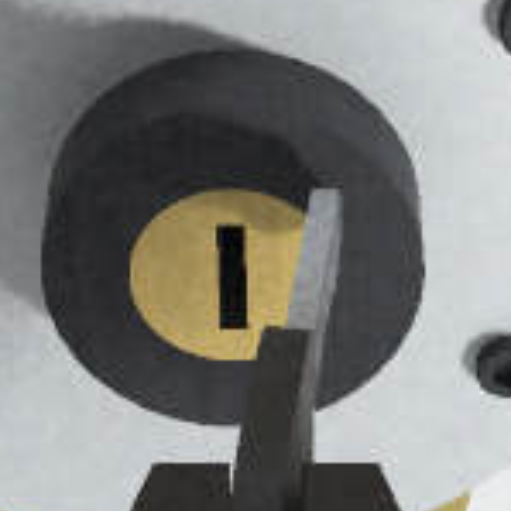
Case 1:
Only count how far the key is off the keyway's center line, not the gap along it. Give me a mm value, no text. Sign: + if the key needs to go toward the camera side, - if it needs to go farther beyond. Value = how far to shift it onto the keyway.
-6

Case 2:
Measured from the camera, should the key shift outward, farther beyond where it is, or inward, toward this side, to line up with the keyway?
Outward

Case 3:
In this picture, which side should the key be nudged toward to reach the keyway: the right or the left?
It should be nudged toward the left.

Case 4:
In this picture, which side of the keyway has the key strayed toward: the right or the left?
It has strayed toward the right.

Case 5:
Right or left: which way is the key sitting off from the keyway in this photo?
right

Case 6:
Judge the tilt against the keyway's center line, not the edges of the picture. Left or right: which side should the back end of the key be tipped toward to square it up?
Right

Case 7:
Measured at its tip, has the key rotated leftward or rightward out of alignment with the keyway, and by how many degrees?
Rightward, 7°

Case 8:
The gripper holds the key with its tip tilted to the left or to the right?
The tip is tilted to the right.
